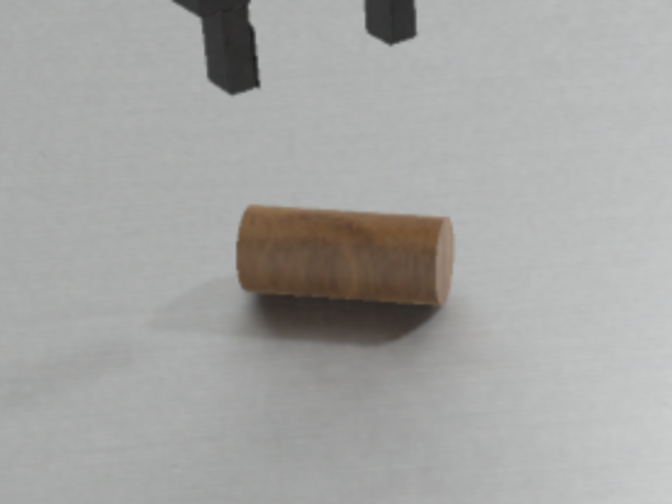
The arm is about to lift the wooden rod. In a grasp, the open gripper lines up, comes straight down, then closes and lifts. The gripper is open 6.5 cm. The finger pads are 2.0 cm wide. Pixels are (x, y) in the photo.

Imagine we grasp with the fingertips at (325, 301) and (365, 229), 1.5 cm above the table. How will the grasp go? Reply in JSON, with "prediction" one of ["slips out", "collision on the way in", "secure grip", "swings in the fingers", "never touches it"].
{"prediction": "secure grip"}
